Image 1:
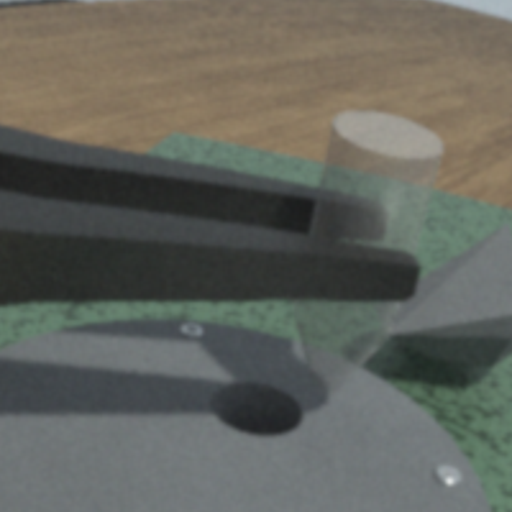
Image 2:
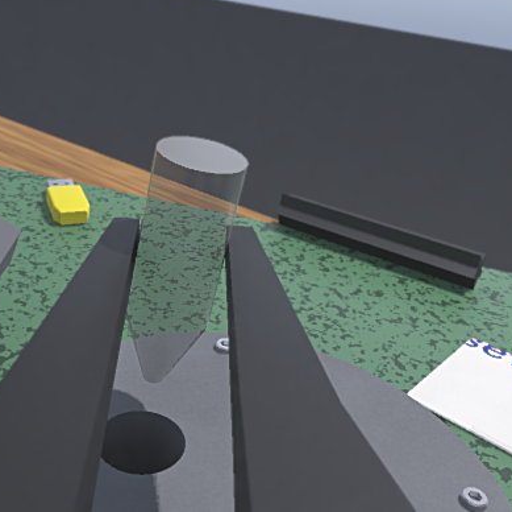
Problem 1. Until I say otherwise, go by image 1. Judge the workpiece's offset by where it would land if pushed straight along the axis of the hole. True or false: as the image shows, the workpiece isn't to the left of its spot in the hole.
True
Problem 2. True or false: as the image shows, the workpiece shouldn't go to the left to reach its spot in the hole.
False
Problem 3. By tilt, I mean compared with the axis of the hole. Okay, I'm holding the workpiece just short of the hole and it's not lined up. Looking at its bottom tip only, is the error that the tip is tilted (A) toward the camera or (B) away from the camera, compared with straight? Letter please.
B
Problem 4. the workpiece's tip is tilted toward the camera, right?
no
